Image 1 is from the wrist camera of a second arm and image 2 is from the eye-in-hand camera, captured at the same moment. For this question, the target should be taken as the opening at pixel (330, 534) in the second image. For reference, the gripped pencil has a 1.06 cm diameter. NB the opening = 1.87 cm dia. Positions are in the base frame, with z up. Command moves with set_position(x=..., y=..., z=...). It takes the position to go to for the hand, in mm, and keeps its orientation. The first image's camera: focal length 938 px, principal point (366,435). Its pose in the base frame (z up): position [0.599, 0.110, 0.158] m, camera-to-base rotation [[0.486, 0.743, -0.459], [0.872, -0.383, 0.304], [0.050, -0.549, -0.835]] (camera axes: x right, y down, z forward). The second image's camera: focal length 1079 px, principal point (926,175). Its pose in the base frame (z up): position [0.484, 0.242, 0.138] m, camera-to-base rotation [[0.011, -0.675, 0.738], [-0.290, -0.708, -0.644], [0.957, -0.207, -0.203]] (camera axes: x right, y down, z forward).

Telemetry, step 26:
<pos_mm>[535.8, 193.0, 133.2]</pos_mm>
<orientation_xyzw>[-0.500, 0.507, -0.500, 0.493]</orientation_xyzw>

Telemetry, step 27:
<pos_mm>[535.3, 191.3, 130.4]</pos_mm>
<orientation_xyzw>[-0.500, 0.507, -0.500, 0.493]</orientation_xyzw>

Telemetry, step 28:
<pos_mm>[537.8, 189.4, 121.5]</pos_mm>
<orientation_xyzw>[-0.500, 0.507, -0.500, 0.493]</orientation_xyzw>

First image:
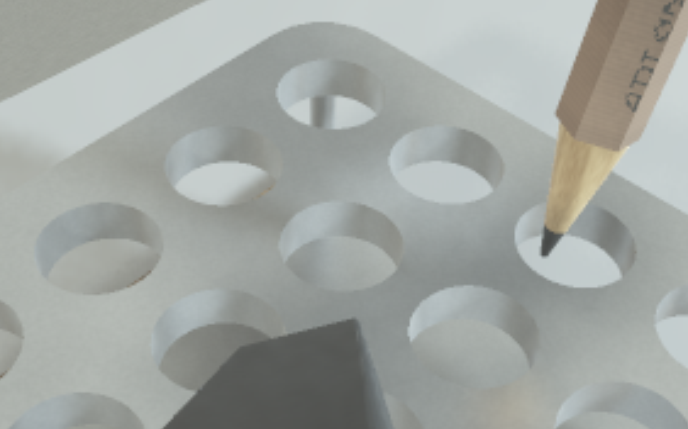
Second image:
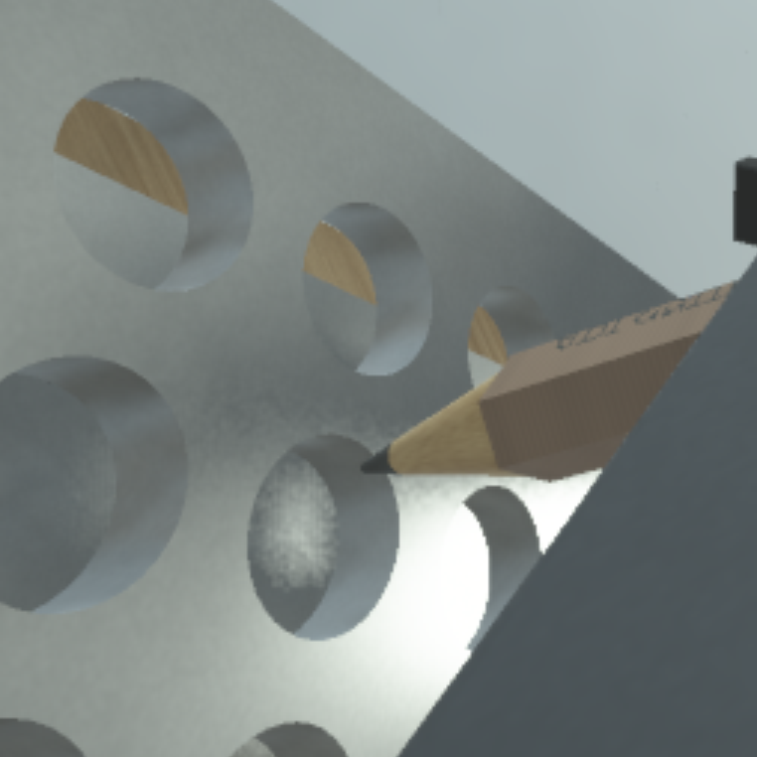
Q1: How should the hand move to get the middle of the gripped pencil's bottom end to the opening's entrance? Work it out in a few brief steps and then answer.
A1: Now at [537.8, 189.4, 121.5]
Move by [0.5, -9.4, -11.2]
x: 537.8 + 0.5 = 538.3
y: 189.4 - 9.4 = 180.0
z: 121.5 - 11.2 = 110.3
Answer: set_position(x=538.3, y=180.0, z=110.3)
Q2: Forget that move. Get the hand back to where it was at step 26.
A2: set_position(x=535.8, y=193.0, z=133.2)
